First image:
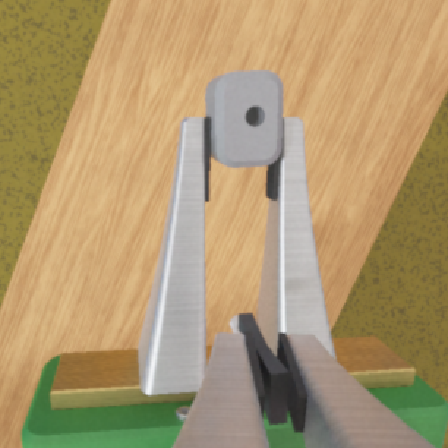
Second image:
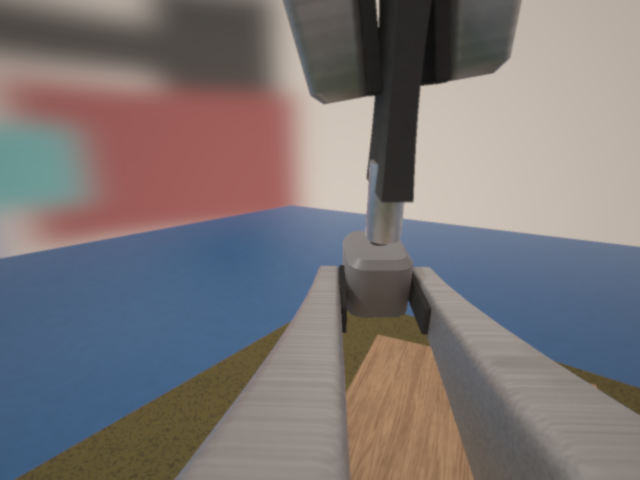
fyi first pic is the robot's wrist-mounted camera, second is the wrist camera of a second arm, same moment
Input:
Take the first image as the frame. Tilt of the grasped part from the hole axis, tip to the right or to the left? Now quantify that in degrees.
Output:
0 degrees
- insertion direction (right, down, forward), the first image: [-0.12, -0.36, 0.92]
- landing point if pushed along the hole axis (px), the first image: [220, 288]

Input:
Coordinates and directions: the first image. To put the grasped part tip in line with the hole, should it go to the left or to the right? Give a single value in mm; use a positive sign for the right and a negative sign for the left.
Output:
7

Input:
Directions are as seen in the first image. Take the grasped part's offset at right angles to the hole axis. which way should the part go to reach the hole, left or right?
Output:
right
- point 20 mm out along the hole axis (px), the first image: [281, 118]

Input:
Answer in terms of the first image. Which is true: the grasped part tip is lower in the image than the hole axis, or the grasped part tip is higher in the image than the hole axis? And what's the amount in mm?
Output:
lower, 44 mm

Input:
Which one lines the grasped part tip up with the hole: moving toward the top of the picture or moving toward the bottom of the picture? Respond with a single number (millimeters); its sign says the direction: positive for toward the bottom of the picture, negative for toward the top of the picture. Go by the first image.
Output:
-44
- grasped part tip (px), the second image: [382, 237]
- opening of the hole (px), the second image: [378, 242]
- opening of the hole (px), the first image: [255, 116]
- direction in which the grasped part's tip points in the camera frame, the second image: [0.00, 0.91, 0.41]
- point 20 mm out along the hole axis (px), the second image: [384, 169]
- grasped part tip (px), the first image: [238, 322]
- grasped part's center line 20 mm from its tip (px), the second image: [398, 44]
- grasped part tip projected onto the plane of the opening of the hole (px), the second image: [371, 367]
